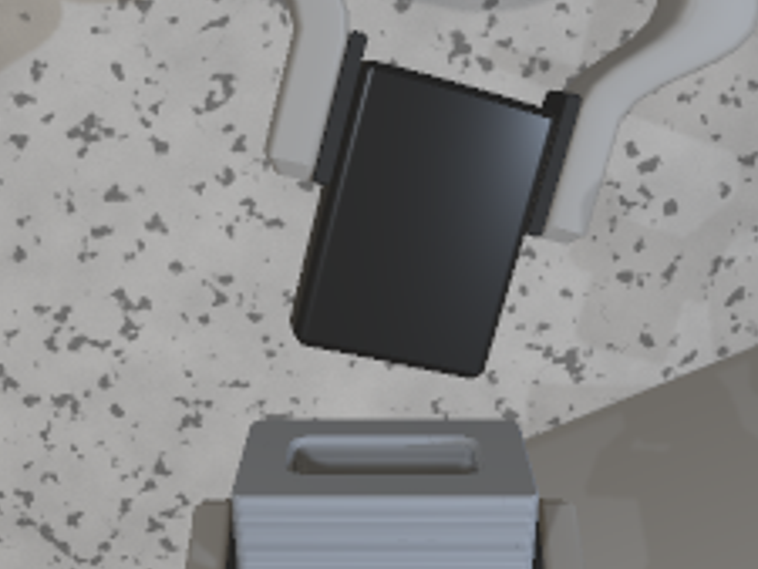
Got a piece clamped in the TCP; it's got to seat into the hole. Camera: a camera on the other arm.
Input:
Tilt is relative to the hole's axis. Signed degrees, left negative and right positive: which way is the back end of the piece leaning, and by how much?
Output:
+14°

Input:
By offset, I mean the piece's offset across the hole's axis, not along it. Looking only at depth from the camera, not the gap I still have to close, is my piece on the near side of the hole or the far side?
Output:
It's on the near side.

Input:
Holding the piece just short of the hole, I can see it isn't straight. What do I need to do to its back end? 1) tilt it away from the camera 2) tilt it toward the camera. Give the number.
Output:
2
